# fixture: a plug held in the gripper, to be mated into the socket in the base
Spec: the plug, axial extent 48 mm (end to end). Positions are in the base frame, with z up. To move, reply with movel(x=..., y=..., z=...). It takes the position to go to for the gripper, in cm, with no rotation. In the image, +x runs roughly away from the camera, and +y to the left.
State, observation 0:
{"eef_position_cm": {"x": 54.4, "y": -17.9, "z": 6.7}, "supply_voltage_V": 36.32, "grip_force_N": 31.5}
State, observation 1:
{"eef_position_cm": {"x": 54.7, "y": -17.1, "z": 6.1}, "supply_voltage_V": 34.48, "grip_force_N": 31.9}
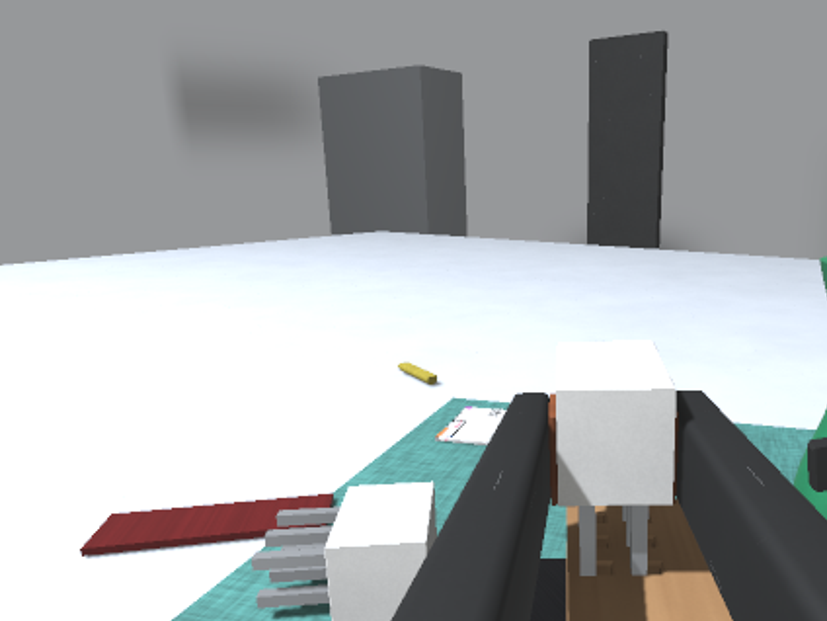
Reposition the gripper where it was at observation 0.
movel(x=54.4, y=-17.9, z=6.7)
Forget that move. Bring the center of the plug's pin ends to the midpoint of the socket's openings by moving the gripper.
movel(x=54.9, y=-17.4, z=6.0)
